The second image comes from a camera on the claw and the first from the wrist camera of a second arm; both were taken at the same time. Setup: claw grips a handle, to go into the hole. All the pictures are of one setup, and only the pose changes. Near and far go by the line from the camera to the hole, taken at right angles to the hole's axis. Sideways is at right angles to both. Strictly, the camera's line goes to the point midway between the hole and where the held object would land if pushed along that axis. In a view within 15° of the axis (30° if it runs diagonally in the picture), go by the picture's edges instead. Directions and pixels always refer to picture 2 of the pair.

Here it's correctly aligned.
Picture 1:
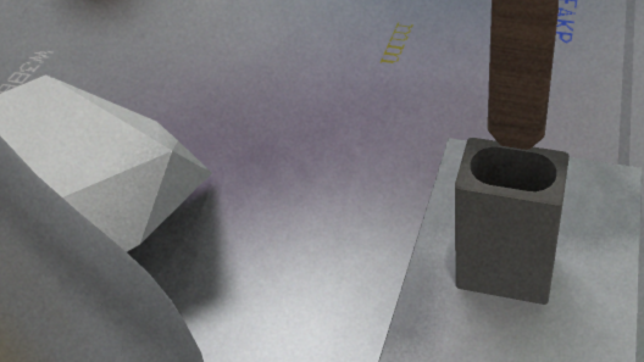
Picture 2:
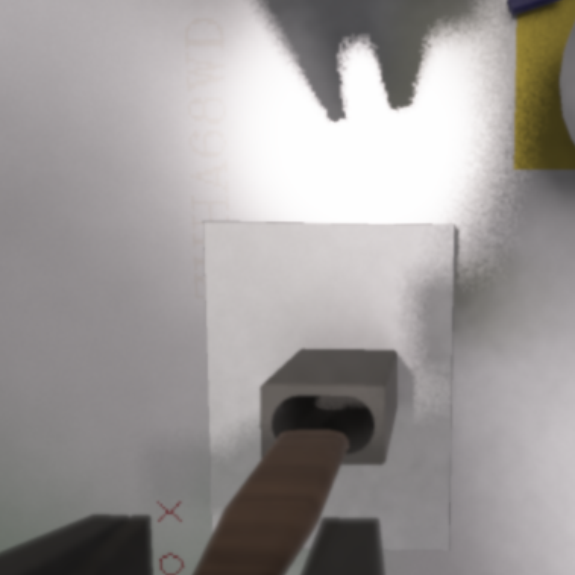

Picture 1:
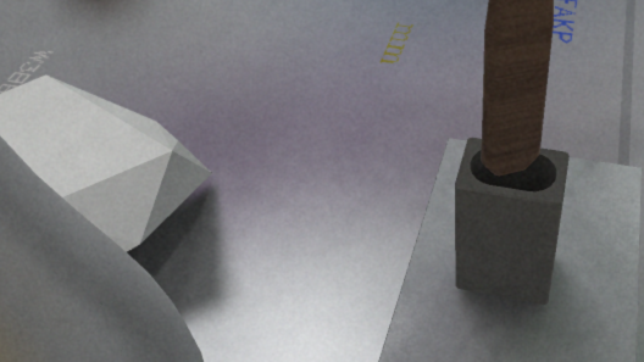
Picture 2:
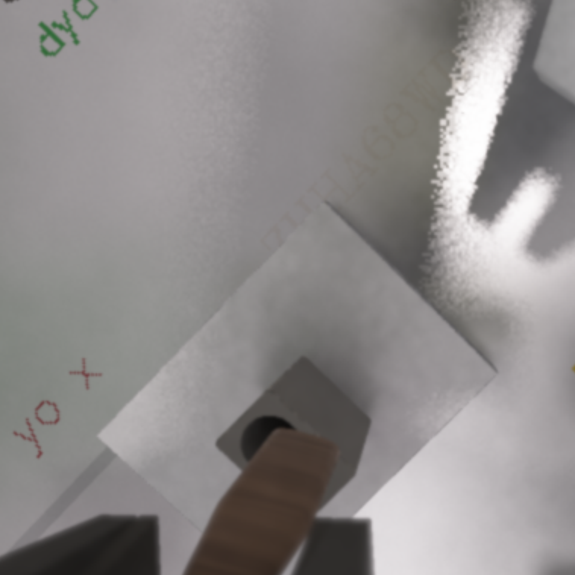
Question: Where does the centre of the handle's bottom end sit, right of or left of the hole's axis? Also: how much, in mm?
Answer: 1.9 mm right
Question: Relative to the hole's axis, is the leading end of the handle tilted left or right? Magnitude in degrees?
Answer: 0°
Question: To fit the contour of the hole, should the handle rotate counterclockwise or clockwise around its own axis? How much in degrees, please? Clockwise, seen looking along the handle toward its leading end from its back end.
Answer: 29° clockwise
